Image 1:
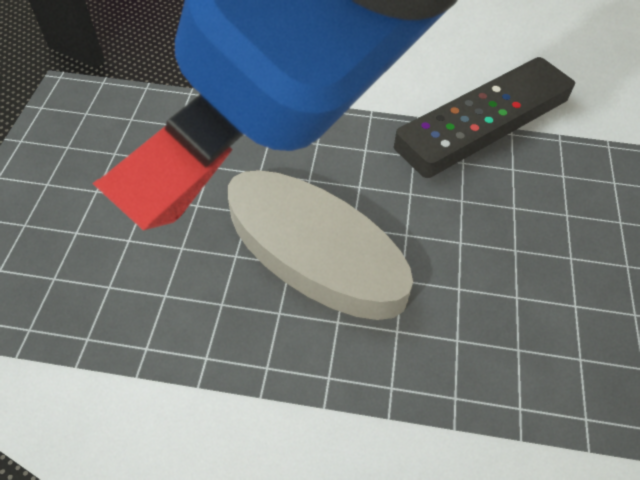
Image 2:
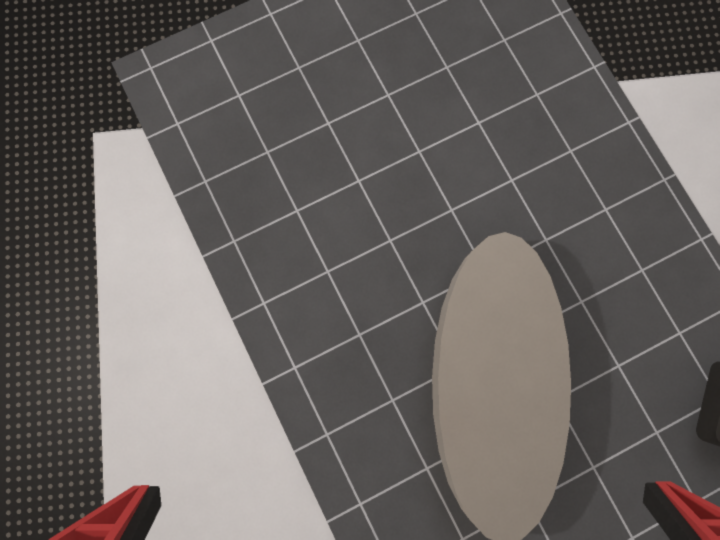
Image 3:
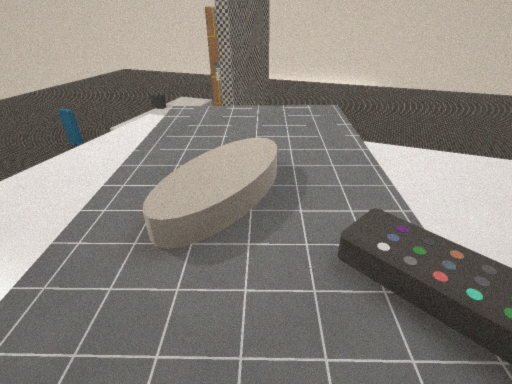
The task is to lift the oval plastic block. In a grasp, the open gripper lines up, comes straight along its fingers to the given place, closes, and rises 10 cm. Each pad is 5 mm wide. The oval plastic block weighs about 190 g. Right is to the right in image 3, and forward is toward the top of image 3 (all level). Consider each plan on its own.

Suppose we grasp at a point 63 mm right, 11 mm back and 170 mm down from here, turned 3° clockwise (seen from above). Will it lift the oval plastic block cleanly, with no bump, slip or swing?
Yes.

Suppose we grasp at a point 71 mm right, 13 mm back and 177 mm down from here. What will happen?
It's held firmly, and lifts cleanly.

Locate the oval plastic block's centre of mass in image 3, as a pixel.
[221, 182]

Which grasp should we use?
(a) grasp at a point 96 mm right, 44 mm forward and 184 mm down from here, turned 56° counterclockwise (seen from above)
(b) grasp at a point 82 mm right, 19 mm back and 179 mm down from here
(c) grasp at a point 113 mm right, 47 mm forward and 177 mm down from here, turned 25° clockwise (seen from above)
(b)

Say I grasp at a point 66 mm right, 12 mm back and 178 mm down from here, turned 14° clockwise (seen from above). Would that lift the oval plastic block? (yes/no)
yes

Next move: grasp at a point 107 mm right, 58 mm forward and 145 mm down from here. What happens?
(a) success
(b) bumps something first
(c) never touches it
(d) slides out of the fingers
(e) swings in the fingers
c

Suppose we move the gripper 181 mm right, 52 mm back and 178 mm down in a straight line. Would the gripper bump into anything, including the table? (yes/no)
no

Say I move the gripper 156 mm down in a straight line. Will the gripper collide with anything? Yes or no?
No

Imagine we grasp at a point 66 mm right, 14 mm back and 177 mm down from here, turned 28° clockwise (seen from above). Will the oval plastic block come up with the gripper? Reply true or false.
true

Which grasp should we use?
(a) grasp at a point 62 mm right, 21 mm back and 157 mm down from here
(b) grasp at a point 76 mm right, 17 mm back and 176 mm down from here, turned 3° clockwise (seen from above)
(b)
